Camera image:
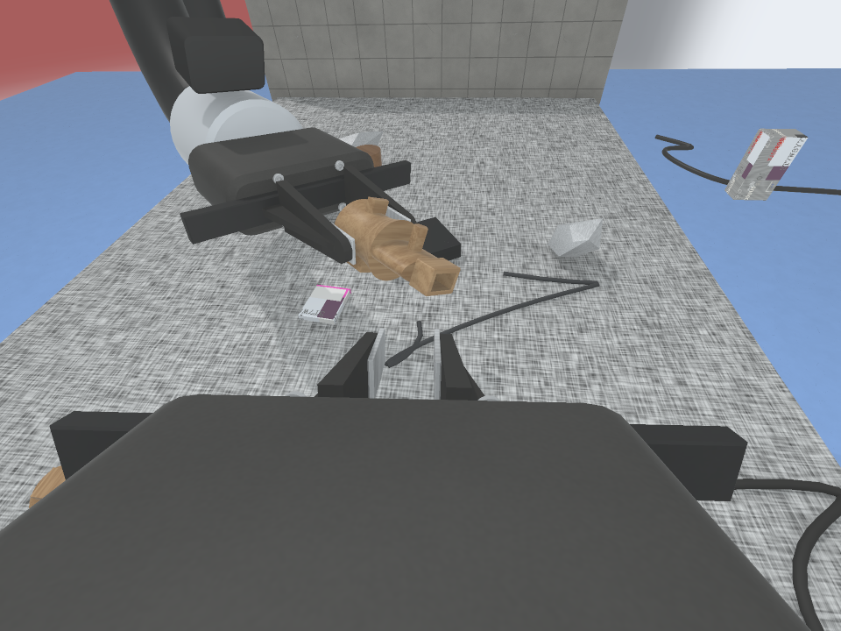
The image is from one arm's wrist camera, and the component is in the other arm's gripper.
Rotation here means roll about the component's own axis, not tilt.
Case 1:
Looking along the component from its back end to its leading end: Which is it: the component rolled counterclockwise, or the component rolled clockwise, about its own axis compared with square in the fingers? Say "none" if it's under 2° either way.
counterclockwise
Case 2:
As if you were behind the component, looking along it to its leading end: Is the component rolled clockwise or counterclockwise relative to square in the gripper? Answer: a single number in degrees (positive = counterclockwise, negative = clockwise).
19
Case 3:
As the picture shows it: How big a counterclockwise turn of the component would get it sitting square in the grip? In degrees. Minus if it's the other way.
19
